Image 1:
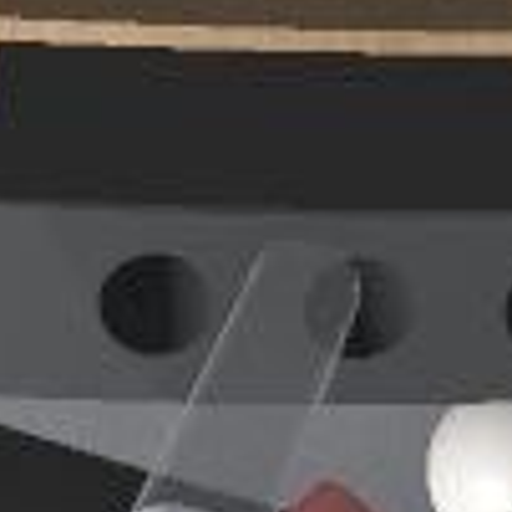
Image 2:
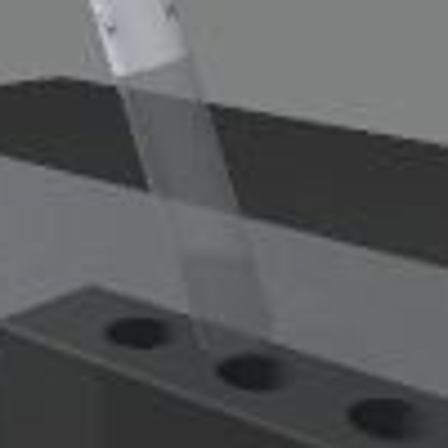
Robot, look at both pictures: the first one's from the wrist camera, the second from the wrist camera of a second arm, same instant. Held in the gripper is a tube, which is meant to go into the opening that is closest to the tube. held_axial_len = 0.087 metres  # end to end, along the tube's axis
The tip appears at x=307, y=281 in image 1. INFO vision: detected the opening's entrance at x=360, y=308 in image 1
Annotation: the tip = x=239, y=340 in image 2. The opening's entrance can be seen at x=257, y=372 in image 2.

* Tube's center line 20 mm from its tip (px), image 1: x=258, y=396
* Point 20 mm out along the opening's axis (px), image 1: x=386, y=402
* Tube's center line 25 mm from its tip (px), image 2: x=189, y=182
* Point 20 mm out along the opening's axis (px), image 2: x=265, y=238
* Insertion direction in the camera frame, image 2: [-0.05, 0.98, 0.20]
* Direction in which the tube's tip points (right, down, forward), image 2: [0.29, 0.95, 0.14]
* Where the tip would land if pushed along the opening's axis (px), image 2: x=238, y=352
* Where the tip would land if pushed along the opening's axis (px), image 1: x=306, y=273
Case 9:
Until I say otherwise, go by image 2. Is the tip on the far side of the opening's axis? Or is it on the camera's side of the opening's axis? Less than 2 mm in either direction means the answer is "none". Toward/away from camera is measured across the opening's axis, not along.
Far side
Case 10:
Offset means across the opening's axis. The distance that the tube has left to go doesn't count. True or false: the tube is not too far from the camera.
False
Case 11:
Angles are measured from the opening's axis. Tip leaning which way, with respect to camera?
Toward the camera.
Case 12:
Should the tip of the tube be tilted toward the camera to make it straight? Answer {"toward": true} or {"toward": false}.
{"toward": false}
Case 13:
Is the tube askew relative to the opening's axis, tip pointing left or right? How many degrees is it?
20 degrees right
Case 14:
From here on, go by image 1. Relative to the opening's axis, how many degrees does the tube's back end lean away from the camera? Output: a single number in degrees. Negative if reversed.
4
